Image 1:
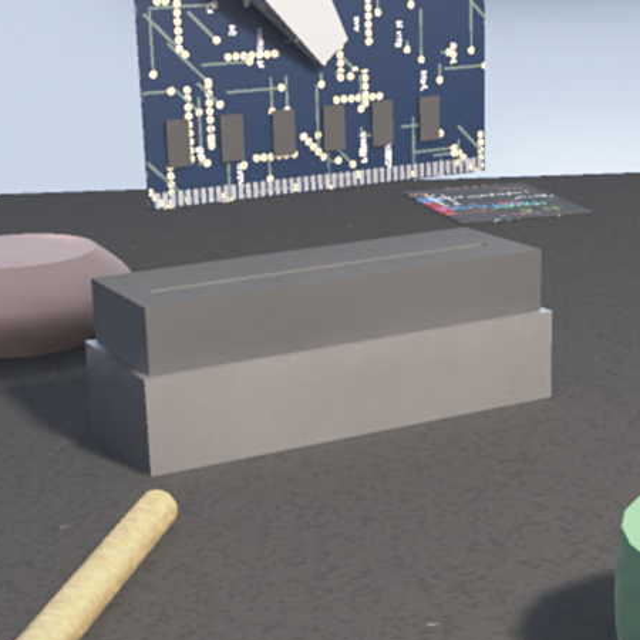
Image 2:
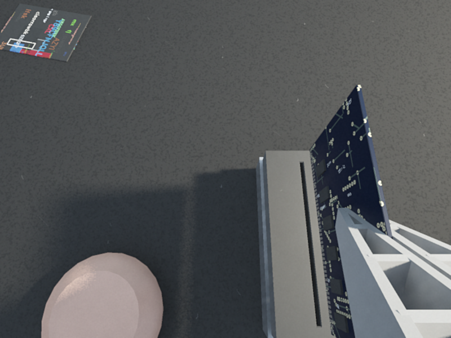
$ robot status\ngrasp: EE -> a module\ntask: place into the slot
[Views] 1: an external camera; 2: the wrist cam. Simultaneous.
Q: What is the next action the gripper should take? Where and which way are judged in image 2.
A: It's lined up and straight, so push it straight in.
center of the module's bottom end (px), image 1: (325, 189)
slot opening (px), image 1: (327, 266)
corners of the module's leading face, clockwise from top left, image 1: (157, 208), (474, 171), (477, 172), (160, 209)
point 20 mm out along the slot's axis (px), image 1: (324, 189)
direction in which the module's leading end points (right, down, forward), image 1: [0.03, 0.96, 0.29]
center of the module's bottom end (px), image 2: (320, 231)
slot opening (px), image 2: (309, 235)
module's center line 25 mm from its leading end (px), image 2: (339, 224)
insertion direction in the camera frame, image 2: [0.00, 0.34, 0.94]
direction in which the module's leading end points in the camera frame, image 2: [0.00, 0.34, 0.94]
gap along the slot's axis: 20.1 mm
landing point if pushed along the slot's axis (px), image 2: (309, 235)
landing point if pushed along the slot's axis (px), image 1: (328, 266)
